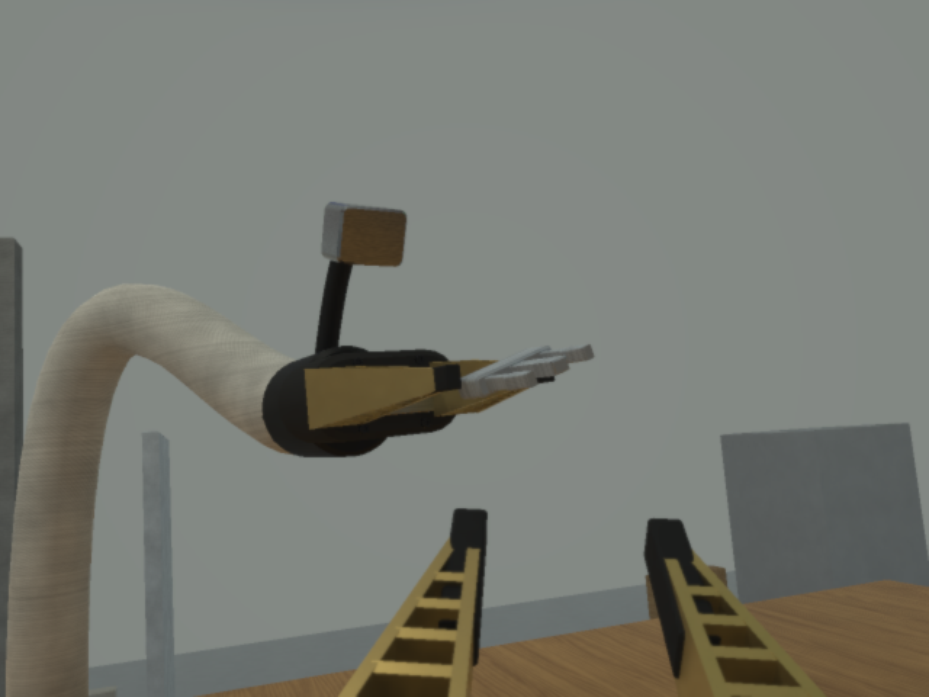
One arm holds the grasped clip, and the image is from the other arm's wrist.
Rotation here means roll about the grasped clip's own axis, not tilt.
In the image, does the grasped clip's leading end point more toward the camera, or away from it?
Toward

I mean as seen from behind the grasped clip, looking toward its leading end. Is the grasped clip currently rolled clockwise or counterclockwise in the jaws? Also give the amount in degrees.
17° clockwise

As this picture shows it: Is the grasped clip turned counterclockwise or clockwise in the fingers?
Counterclockwise

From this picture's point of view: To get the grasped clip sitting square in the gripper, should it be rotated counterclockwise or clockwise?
Clockwise

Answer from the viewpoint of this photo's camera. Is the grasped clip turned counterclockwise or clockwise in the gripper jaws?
Counterclockwise
